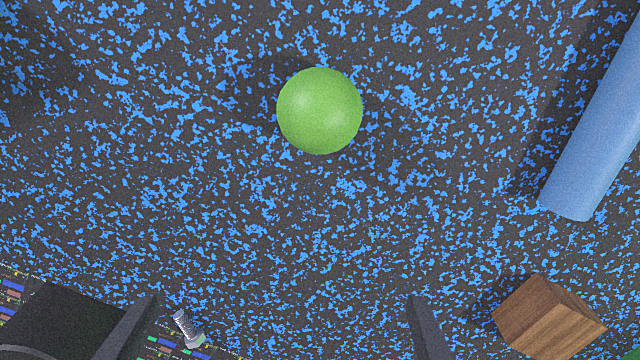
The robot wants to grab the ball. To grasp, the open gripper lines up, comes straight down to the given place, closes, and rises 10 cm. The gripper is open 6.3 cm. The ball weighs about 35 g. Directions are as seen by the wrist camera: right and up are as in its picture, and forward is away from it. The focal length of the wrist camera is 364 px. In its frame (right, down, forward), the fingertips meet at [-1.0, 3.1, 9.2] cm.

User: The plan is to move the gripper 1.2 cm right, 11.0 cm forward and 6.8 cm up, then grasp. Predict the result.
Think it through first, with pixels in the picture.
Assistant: Open fingertips: [267, 114] and [380, 114]
Their height above the table: 2.6 cm
Way in: clear.
The fingers overlap it by 2.2 cm from their tips.
Width at the pads: 4.7 cm
Once gripped, the pads press on it about 10° from head-on.
Weight: about 35 g
Center of mass: [319, 111], 0.1 cm horizontally from the middle of where it's gripped
The pads can hold that.
Answer: It's held firmly, and lifts cleanly.
